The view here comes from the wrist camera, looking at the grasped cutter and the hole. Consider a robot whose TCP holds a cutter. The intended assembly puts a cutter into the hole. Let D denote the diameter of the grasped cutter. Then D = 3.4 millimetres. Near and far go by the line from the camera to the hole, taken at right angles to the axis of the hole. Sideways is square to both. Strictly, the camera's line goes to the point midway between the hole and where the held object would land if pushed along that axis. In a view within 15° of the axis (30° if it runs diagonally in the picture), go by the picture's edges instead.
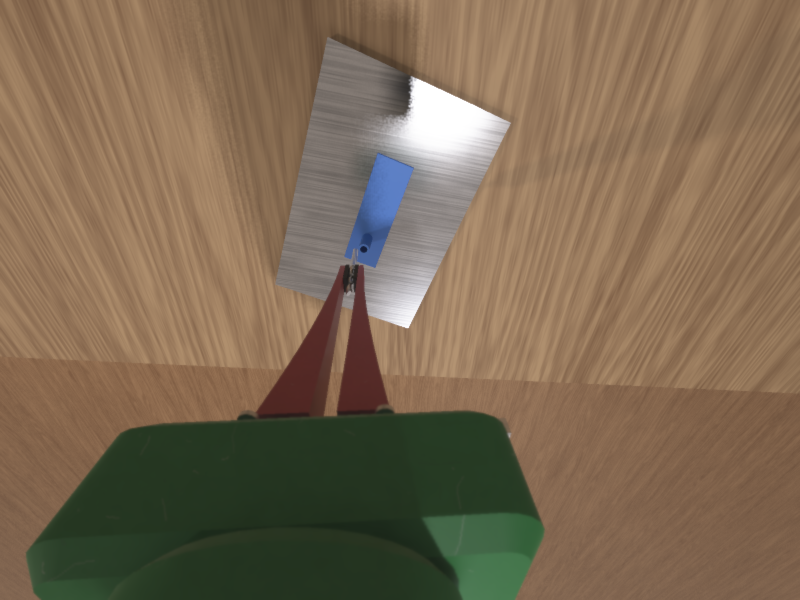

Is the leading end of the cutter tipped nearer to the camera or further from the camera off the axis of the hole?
Further

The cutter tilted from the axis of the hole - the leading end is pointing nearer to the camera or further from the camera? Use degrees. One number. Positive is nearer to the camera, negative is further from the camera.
-3

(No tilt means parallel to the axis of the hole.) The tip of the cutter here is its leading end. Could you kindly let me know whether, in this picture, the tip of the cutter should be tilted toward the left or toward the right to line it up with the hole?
The tip should be tilted toward the right.

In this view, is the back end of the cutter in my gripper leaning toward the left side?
No

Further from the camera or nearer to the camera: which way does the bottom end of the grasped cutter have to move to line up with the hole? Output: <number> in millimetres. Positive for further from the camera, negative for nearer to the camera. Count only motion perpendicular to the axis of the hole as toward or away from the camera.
8.7

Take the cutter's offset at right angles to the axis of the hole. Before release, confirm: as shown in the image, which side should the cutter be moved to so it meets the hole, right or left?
Right

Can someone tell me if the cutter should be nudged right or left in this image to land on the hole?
It should be nudged right.
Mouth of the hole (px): [363, 249]
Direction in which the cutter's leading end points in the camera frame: [-0.05, -0.51, 0.86]
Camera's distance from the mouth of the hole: 24.1 cm
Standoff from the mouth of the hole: 24.9 mm
